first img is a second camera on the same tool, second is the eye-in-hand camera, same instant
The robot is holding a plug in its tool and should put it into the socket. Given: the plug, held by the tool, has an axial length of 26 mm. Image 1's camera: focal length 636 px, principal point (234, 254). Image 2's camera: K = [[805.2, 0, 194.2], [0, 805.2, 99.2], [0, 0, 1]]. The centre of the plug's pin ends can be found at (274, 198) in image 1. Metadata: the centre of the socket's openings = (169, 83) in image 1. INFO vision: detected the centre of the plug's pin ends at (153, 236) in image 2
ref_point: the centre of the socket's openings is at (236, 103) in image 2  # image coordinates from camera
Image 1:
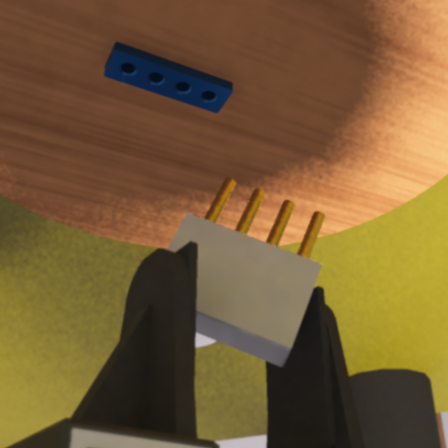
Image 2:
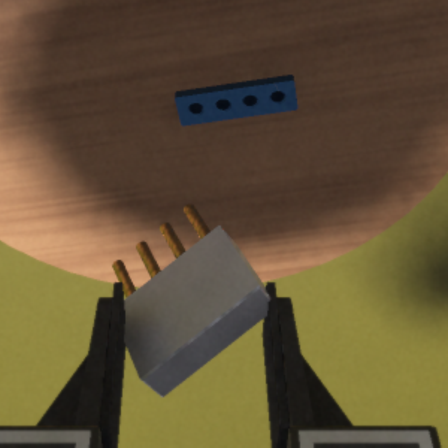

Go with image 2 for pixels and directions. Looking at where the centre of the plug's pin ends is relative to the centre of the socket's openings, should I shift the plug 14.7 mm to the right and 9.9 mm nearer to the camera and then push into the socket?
Not yet. Swing the plug's back end 21° to the left and 8° further from the camera, pivoting on its leading end. Turn it 21° clockwise, as seen from its back end. Then make that move, and guide it straight in.
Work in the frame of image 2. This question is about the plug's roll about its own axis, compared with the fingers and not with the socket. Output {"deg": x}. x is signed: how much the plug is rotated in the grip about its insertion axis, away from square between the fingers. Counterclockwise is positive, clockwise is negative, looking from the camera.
{"deg": 33}
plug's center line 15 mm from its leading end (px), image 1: (241, 270)
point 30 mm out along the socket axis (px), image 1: (161, 229)
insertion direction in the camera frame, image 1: [-0.01, -0.88, 0.48]
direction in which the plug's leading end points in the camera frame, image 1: [0.36, -0.76, 0.55]
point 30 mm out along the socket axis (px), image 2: (244, 220)
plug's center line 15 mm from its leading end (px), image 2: (184, 294)
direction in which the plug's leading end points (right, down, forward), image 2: [-0.36, -0.45, 0.82]
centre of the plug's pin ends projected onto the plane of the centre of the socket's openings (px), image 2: (158, 145)
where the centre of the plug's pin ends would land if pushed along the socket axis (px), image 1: (269, 86)
